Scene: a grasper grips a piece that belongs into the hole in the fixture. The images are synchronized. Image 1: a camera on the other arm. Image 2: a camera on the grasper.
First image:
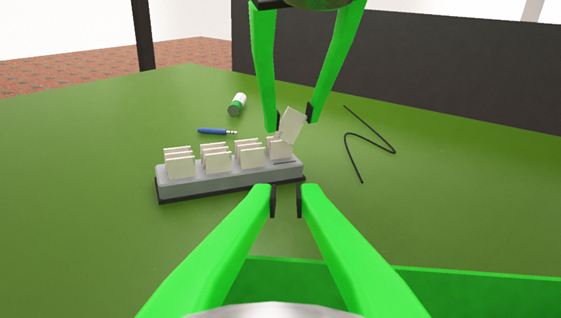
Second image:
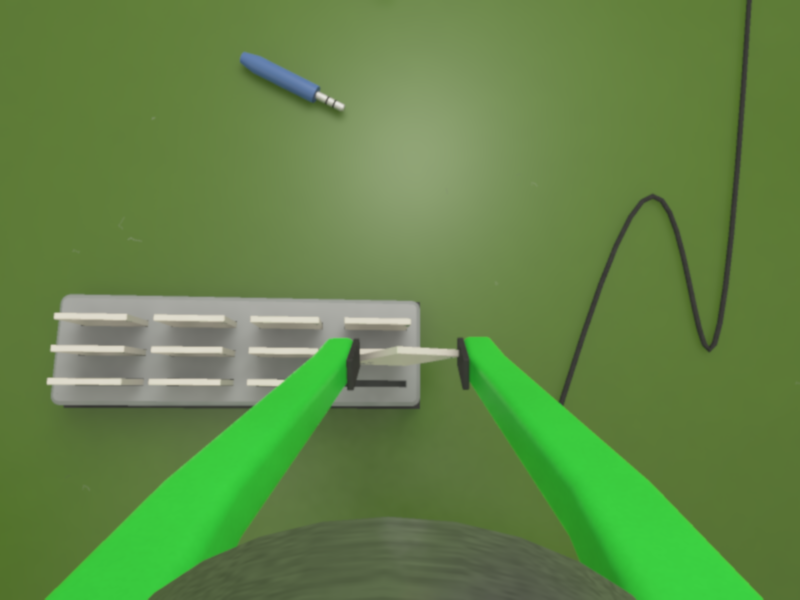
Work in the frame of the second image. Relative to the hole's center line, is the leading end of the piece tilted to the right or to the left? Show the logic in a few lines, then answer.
Leading end at (376, 361)
30 mm back along its center line: (426, 352)
If it were straight, that would be at (380, 357)
The difference has a component of 47.0 px to the right
At about 3.29 px/mm, that's 47.0 / 3.29 = 14.3 mm
Its rear end leans asin(14.3 / 30) = 28° that way, so its leading end points to the left
Answer: left
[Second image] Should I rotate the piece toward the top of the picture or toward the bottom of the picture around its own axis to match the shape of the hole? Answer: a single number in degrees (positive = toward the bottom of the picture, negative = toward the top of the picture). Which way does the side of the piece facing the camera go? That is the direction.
-1
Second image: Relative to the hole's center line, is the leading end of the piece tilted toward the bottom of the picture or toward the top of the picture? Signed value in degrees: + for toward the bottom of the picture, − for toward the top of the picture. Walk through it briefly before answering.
Leading end at (376, 361)
30 mm back along its center line: (426, 352)
If it were straight, that would be at (380, 357)
The difference has a component of 6.2 px toward the top of the picture
At about 3.32 px/mm, that's 6.2 / 3.32 = 1.9 mm
Its rear end leans asin(1.9 / 30) = 4° that way, so its leading end points toward the bottom of the picture
Answer: +4
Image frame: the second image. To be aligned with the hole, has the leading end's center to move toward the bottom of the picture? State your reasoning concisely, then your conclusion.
Leading end at (376, 361), hole at (375, 383)
Gap along the axis ≈ 20.3 mm
Pushed straight in, it lands at (374, 364)
Its miss has a component of 19.5 px toward the top of the picture
Scale that way ≈ 2.6 px/mm
Offset = 19.5 / 2.6 = 7.5 mm
Answer: yes
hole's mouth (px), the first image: (285, 162)
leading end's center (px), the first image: (282, 140)
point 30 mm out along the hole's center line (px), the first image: (286, 134)
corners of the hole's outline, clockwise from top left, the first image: (272, 163), (295, 160), (296, 161), (273, 164)
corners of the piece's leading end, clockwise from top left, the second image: (346, 357), (404, 360), (405, 365), (346, 363)
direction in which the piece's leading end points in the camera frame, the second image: [-0.55, 0.19, 0.81]
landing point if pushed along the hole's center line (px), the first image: (281, 159)
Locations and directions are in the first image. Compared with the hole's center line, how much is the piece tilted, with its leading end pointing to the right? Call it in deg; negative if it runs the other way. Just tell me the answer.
-24
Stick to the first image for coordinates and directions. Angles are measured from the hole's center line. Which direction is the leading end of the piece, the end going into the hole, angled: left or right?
left
